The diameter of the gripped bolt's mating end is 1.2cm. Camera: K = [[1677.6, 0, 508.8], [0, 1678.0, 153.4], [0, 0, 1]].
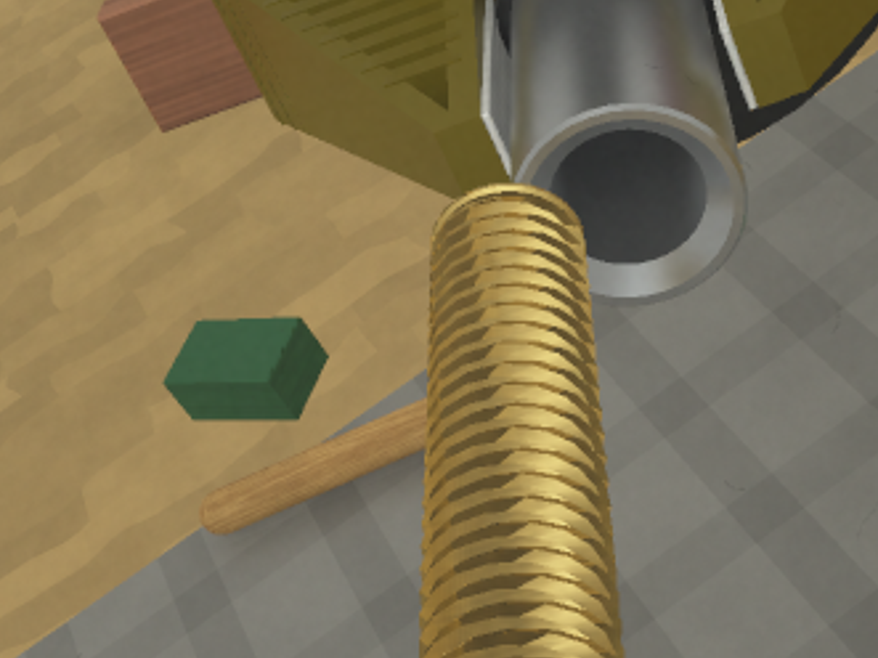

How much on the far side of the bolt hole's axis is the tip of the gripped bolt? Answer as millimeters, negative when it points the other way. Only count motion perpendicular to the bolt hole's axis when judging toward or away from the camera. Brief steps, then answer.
Leading end at [508, 240], bolt hole at [629, 211]
Gap along the axis ≈ 10.8 mm
Pushed straight in, it lands at [508, 168]
Its miss has a component of 48.9 px towards the camera
Scale that way ≈ 10.47 px/mm
Offset = 48.9 / 10.47 = 4.7 mm
Final answer: -4.7
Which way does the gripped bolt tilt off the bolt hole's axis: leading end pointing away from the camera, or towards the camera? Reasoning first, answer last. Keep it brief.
Leading end at [508, 240]
30 mm back along its center line: [517, 549]
If it were straight, that would be at [506, 510]
The difference has a component of 42.5 px away from the camera
At about 12.49 px/mm, that's 42.5 / 12.49 = 3.4 mm
Its tail end leans asin(3.4 / 30) = 7° that way, so its leading end points towards the camera
Final answer: towards
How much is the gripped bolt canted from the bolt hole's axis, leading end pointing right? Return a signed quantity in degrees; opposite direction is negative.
-1
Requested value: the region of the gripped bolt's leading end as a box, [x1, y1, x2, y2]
[432, 179, 583, 298]
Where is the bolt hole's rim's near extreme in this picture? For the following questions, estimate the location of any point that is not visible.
[626, 141]
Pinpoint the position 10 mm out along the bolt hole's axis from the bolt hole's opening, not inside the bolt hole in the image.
[637, 278]
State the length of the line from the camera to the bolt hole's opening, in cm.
13.9 cm
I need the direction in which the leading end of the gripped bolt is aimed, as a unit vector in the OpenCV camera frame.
[-0.02, -0.59, 0.81]
